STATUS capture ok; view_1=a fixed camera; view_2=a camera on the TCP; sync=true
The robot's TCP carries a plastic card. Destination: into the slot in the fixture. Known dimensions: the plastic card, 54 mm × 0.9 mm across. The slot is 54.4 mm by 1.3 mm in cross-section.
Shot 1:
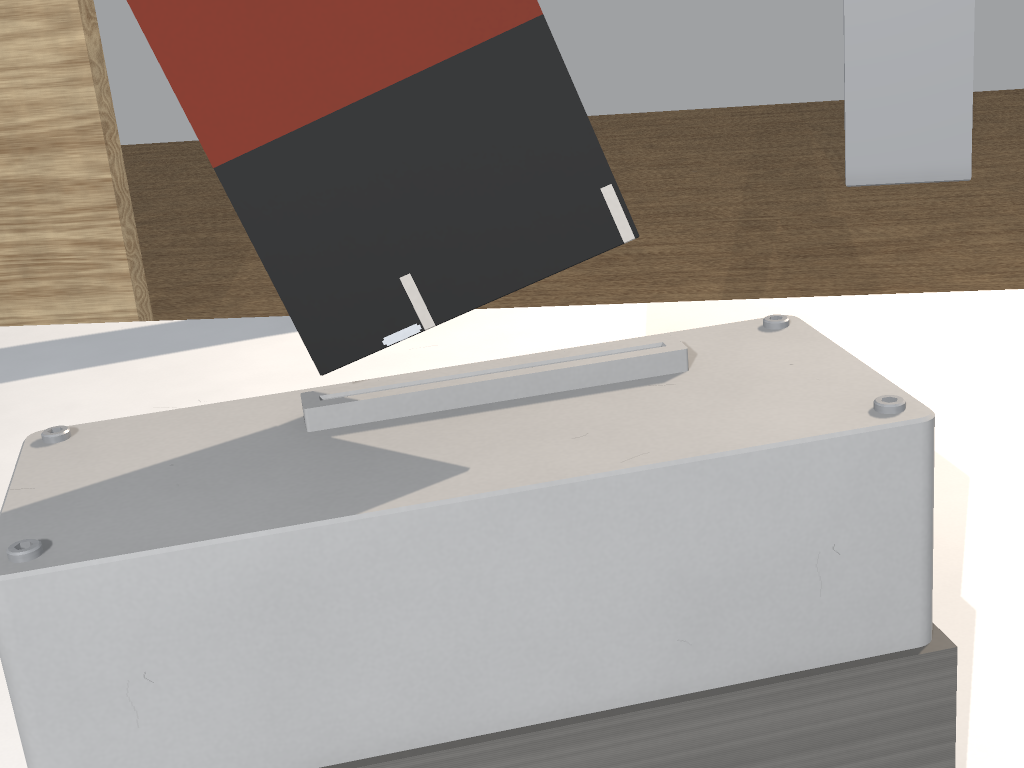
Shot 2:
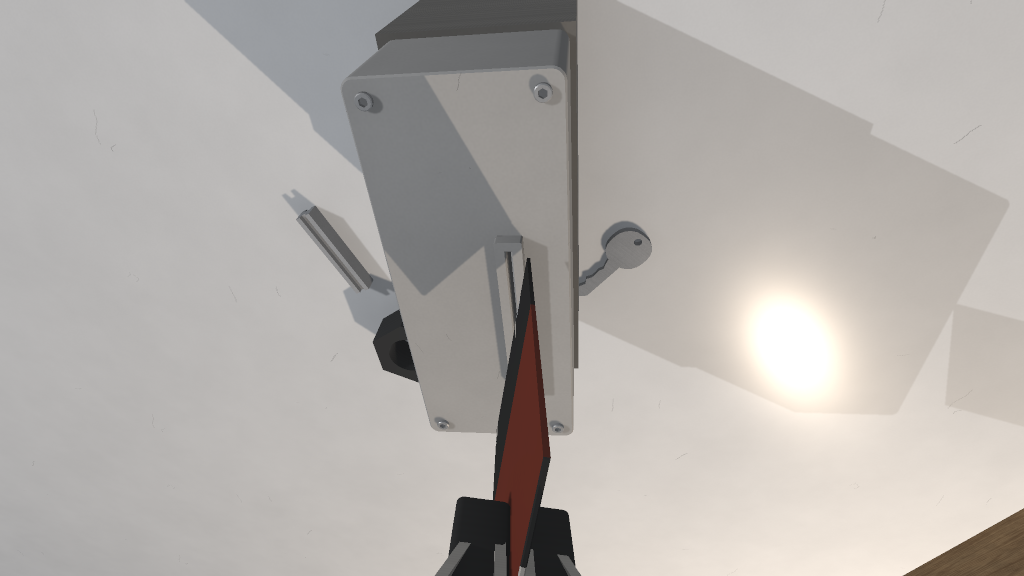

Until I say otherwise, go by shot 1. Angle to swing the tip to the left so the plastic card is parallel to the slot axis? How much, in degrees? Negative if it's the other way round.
19.1
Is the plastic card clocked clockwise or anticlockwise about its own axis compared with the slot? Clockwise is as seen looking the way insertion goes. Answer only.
Clockwise
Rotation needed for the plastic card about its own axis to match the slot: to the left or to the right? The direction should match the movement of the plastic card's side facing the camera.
Right
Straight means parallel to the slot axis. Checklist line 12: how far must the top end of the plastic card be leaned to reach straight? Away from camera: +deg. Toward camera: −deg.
-4.0°
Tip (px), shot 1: [477, 307]
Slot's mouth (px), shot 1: [495, 370]
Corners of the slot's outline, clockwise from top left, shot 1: [328, 395], [654, 344], [657, 346], [329, 398]
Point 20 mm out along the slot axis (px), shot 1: [483, 246]
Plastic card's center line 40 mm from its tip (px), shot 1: [362, 65]
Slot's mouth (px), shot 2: [515, 328]
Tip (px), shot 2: [512, 348]
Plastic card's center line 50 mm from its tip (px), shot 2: [511, 458]
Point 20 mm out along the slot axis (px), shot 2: [508, 377]
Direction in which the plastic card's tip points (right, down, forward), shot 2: [0.00, -0.32, 0.95]
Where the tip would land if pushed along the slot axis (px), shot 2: [516, 323]
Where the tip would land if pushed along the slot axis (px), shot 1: [484, 371]
